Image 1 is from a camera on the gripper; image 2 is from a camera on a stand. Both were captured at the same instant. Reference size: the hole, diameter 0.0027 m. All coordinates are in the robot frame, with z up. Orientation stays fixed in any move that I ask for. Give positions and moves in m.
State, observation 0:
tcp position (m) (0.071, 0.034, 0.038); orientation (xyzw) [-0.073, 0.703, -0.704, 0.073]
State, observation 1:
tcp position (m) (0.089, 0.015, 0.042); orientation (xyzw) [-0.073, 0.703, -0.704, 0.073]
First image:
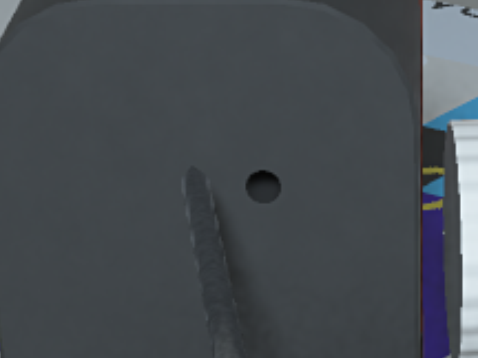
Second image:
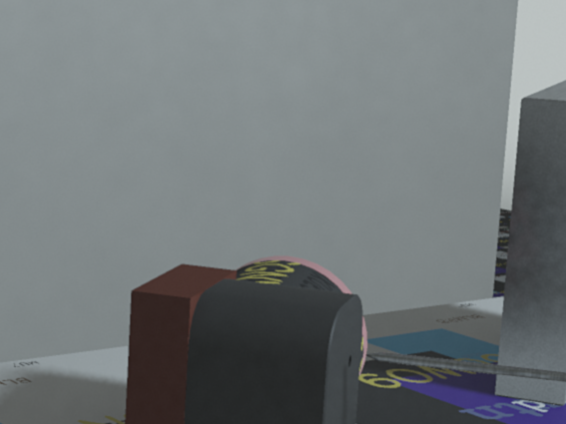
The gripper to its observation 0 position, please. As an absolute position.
(0.071, 0.034, 0.038)
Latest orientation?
[-0.073, 0.703, -0.704, 0.073]
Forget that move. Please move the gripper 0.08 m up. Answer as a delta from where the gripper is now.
(0.000, 0.000, 0.080)
